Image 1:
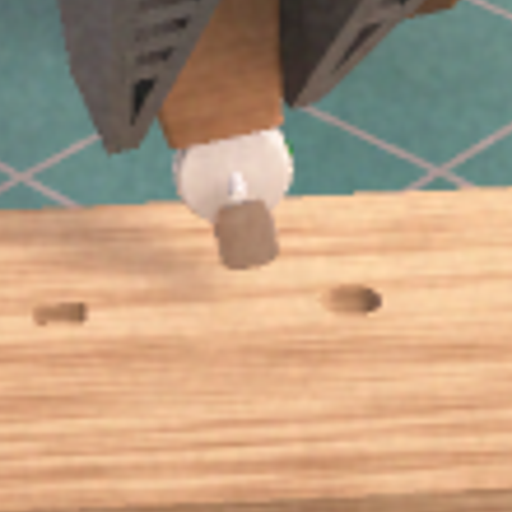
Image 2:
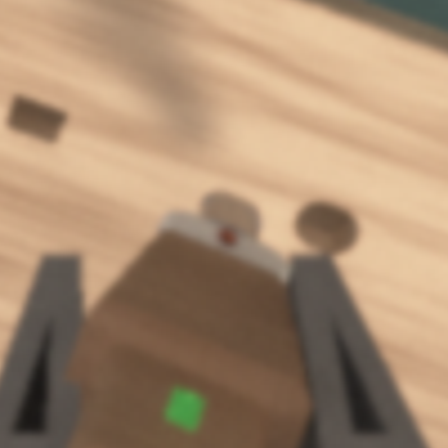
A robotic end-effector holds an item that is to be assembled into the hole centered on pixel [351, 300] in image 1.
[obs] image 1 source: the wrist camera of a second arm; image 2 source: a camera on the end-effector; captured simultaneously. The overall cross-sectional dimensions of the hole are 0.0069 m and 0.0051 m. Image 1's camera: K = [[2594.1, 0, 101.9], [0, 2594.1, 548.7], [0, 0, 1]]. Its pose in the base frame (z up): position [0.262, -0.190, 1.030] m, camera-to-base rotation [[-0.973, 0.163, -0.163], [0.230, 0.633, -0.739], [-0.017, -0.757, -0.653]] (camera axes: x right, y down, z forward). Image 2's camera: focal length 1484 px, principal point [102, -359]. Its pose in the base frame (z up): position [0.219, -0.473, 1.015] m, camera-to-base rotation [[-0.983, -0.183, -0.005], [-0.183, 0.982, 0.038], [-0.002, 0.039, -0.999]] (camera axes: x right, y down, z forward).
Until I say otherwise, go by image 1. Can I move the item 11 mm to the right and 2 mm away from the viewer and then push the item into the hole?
Not yet. Tilt the item's back end 10.6° to the right, pivoting on its tip. Then make that move, and push it straight in.
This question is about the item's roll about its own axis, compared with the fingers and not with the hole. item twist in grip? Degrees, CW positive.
+19.4°
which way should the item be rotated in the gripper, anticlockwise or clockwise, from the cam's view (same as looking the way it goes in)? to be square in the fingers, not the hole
anticlockwise
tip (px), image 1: [250, 256]
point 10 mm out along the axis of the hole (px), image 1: [355, 224]
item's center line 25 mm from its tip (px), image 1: [209, 59]
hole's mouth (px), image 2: [326, 227]
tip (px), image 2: [230, 216]
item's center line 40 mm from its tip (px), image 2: [179, 414]
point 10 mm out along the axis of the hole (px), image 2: [342, 272]
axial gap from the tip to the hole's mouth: 6 mm
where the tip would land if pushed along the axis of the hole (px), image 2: [224, 190]
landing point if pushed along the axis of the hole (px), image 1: [249, 305]
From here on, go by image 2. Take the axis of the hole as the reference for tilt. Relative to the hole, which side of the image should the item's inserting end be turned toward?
Left
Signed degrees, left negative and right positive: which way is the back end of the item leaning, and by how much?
-8.8°
